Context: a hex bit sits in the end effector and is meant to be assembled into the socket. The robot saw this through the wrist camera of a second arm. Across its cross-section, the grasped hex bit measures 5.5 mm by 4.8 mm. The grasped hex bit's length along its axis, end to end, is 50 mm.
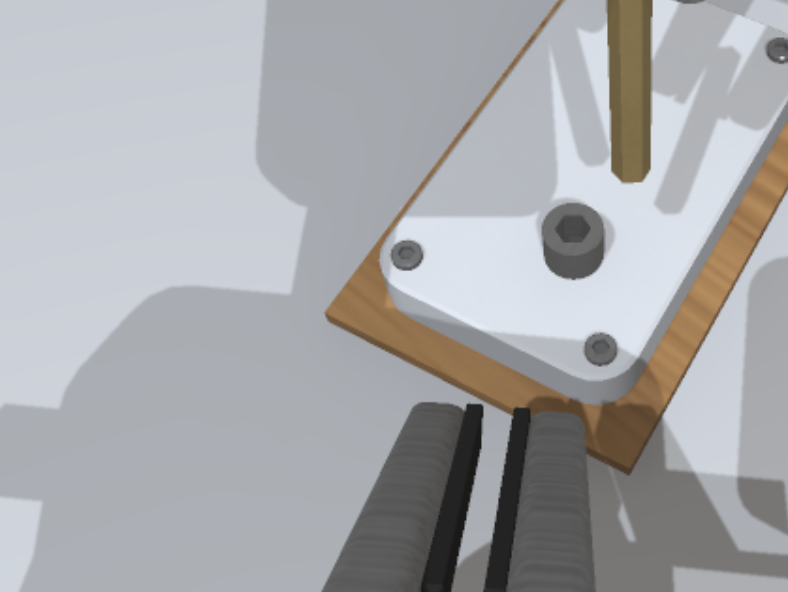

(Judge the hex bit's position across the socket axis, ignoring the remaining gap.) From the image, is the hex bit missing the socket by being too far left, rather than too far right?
No

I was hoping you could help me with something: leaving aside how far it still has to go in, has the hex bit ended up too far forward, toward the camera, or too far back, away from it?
forward

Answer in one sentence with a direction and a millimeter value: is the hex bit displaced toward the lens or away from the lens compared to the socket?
It is displaced 4.7 mm toward the lens.

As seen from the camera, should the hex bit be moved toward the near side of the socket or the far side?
far

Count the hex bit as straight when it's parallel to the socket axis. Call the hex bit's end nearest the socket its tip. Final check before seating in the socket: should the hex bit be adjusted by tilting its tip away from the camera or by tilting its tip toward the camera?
It should be adjusted by tilting its tip 8.1° away from the camera.
